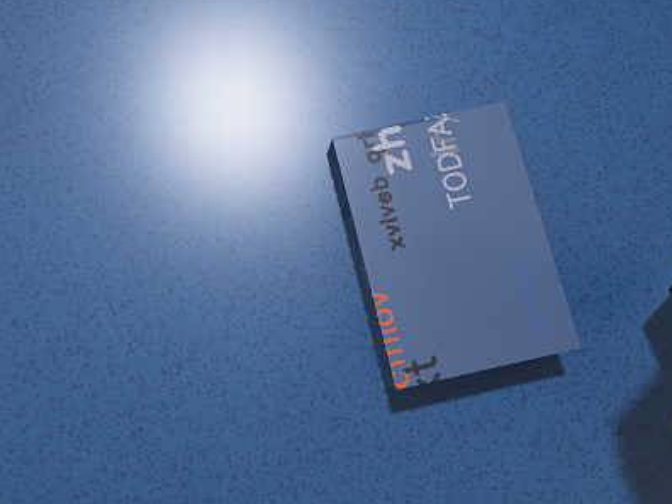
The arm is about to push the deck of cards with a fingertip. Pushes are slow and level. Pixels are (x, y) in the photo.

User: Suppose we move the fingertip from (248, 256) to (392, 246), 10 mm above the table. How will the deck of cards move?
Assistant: It slides along with almost no turn.
